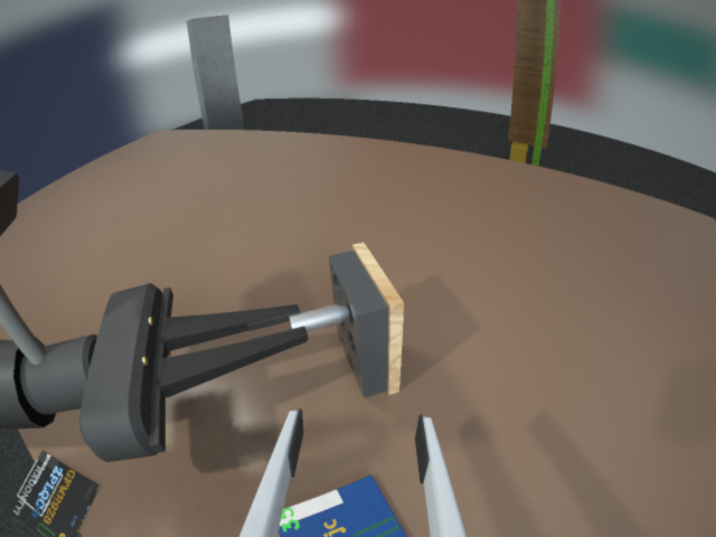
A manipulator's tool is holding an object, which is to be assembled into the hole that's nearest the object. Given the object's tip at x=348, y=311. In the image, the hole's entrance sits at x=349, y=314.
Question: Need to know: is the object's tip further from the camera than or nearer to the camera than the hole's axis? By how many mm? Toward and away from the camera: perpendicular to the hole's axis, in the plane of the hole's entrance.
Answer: Hard to tell from this view: somewhere between 4.0 mm nearer and 13.0 mm further. A closer look or another angle would help.
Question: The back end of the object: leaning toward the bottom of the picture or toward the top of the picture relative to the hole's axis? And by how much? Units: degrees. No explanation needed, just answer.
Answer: 0 degrees
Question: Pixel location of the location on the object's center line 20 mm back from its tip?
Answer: x=317, y=319
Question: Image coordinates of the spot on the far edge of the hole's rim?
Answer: x=348, y=315
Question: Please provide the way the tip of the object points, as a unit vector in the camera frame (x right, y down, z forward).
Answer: [0.95, -0.23, 0.23]
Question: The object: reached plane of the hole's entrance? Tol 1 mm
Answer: yes
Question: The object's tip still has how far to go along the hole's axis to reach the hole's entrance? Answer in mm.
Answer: 0.2 mm
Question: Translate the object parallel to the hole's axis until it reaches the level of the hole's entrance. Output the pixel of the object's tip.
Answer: x=348, y=311
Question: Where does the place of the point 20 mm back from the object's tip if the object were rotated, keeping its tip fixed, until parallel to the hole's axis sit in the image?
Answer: x=317, y=319
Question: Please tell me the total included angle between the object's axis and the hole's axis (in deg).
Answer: 0 degrees
